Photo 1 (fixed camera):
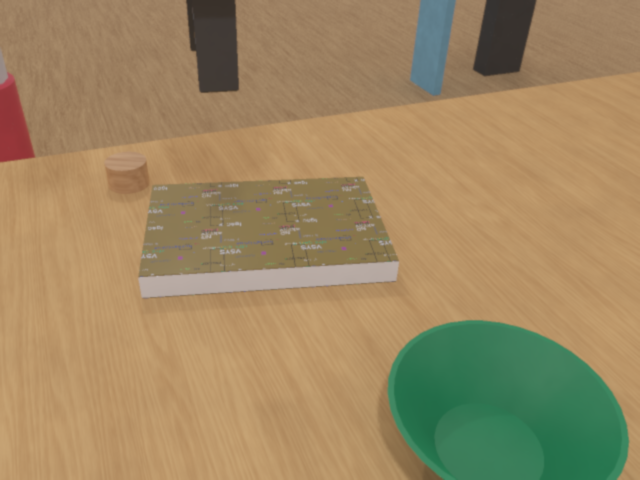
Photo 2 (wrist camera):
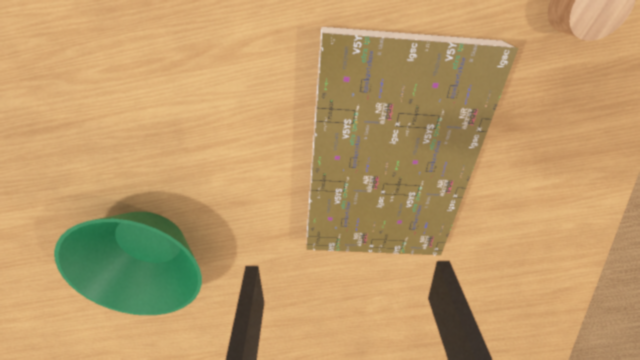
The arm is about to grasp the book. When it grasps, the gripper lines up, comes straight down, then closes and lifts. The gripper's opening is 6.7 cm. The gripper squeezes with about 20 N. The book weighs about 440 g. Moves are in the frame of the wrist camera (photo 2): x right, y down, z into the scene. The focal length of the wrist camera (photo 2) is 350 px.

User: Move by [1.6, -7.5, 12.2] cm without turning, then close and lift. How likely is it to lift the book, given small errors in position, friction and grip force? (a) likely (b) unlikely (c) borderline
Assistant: b

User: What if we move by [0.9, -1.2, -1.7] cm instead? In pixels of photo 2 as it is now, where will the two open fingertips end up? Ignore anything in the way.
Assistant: [279, 263] and [471, 258]

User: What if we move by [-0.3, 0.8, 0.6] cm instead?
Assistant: [257, 297] and [419, 293]
